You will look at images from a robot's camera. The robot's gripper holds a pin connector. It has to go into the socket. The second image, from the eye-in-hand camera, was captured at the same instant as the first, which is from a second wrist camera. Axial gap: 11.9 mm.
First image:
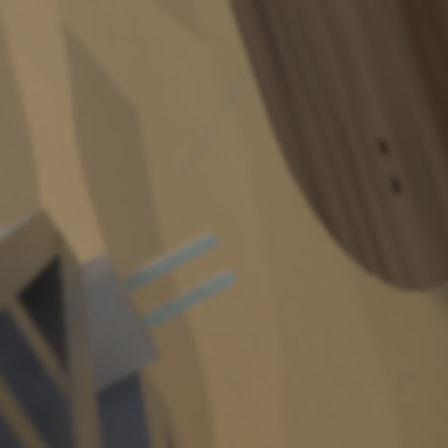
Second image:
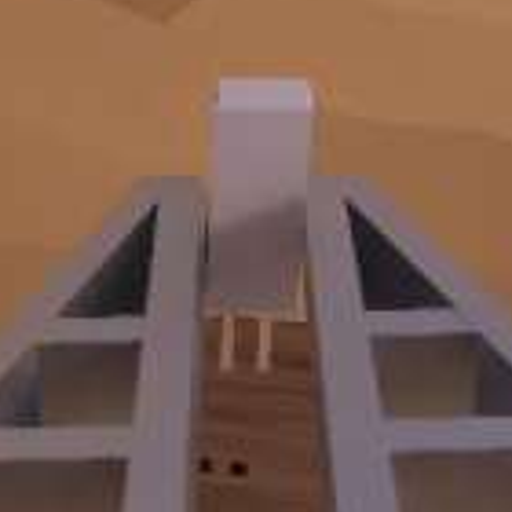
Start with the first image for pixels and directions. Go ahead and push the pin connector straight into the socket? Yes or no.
No. Swing the pin connector's rear end 2° up in the image and 16° toward the camera, pivoting on its tip. Move the pin connector 1 mm toward the camera. Then guide it straight in.
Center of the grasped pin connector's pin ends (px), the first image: (223, 256)
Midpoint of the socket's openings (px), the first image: (388, 169)
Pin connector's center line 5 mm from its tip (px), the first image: (148, 296)
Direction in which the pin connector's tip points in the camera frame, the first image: [0.89, -0.46, 0.04]
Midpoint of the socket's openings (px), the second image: (221, 465)
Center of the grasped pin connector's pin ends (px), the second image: (244, 367)
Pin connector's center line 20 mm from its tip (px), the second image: (260, 121)
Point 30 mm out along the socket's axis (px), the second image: (306, 200)
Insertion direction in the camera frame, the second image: [-0.17, 0.74, 0.65]
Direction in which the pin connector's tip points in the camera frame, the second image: [-0.04, 0.89, 0.46]
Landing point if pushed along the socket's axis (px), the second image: (214, 460)
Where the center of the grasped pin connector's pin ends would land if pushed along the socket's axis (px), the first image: (388, 176)
